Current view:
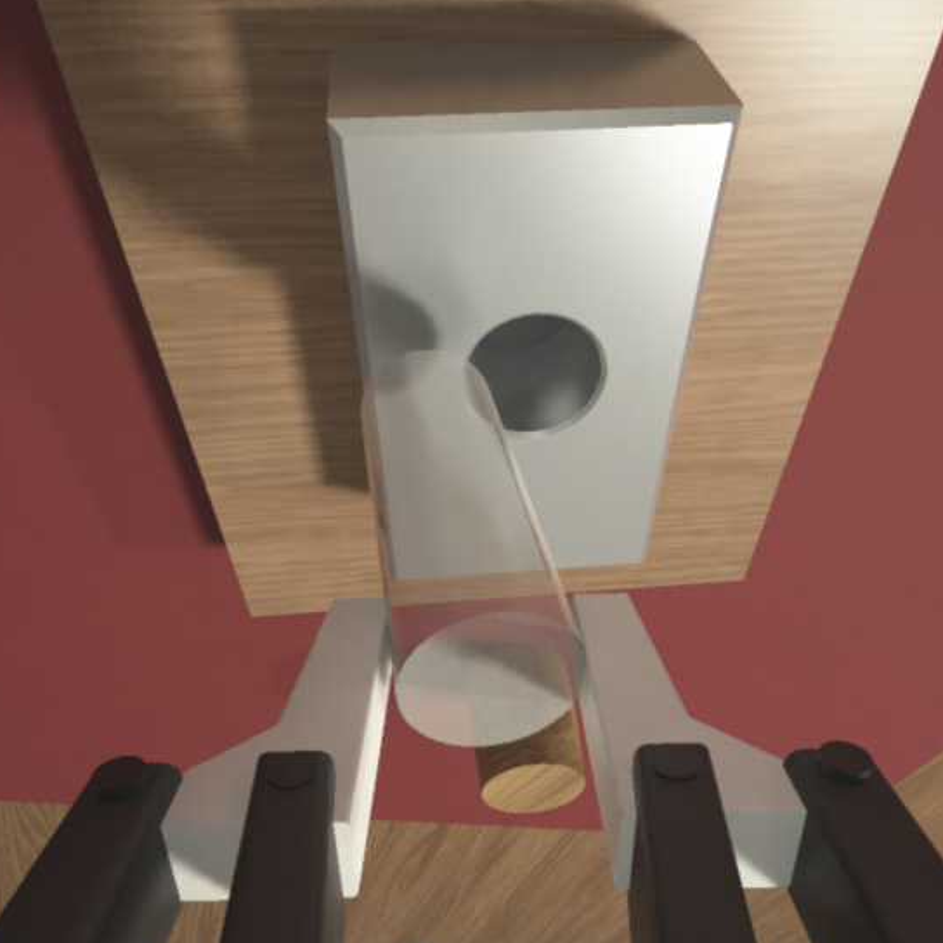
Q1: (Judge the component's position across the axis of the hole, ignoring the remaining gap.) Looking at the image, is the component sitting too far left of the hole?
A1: Yes

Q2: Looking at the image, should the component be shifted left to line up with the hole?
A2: No

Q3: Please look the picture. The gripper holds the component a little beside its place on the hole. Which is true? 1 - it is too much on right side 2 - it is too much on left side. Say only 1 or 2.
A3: 2

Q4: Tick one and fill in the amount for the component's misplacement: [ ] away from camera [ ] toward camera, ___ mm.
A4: Toward camera, 8 mm

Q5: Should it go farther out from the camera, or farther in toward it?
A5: Farther out from the camera, 8 mm.

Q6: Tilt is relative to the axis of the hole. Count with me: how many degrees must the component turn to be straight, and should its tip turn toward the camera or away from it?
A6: 8 degrees, toward the camera.

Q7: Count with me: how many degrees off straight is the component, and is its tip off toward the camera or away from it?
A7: 8 degrees, away from the camera.

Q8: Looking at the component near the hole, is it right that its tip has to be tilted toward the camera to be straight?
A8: Yes

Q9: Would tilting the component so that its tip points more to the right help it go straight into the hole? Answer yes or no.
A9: yes
